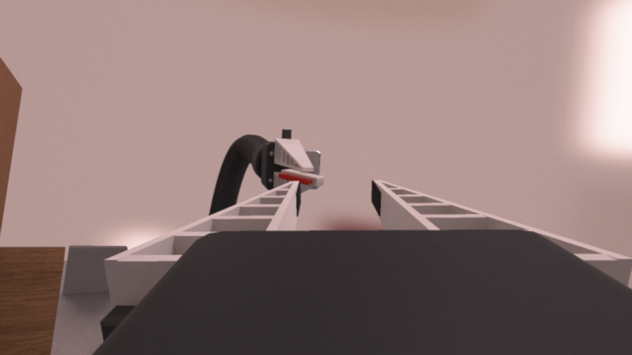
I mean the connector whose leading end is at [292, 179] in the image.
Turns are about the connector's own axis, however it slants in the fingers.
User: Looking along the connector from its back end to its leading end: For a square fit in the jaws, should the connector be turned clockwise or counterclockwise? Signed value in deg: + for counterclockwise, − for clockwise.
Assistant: -6.9
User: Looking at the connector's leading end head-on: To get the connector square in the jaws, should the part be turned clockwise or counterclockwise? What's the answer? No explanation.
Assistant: Counterclockwise
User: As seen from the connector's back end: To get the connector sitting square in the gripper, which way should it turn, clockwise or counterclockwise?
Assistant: Clockwise
